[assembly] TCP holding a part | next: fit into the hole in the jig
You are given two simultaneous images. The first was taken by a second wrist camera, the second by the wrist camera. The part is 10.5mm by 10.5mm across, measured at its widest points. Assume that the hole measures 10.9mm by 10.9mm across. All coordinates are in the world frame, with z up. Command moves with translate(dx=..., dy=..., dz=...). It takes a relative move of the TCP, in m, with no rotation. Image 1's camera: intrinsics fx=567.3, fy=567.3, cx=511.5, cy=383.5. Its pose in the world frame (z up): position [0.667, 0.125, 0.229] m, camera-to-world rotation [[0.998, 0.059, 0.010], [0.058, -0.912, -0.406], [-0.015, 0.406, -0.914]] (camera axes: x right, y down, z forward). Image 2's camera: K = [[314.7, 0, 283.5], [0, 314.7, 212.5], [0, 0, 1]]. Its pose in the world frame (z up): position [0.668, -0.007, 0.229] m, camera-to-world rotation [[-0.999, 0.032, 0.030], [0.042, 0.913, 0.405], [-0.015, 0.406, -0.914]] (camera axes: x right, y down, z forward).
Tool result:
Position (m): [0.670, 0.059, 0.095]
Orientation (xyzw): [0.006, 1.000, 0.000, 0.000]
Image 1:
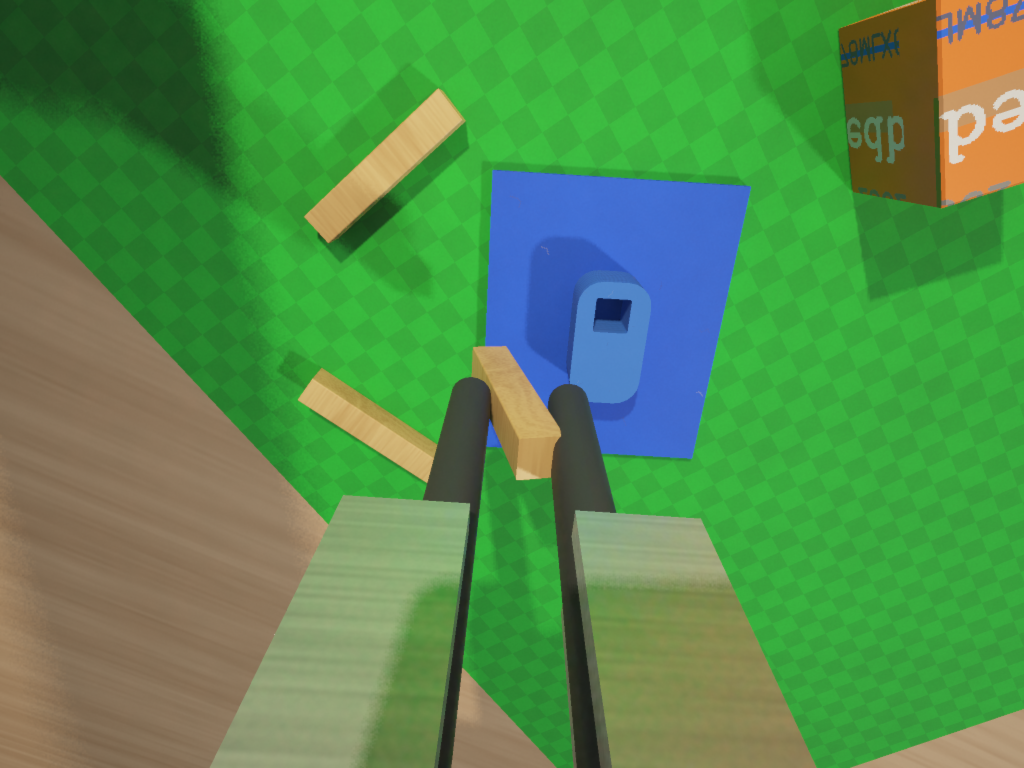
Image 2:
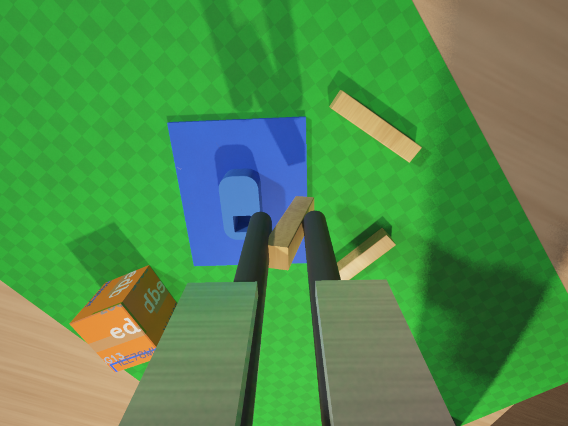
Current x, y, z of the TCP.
[0.670, 0.059, 0.095]

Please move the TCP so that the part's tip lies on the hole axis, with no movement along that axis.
translate(dx=0.037, dy=0.014, dz=0.000)

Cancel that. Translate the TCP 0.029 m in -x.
translate(dx=-0.029, dy=0.000, dz=0.000)

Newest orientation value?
[0.006, 1.000, 0.000, 0.000]
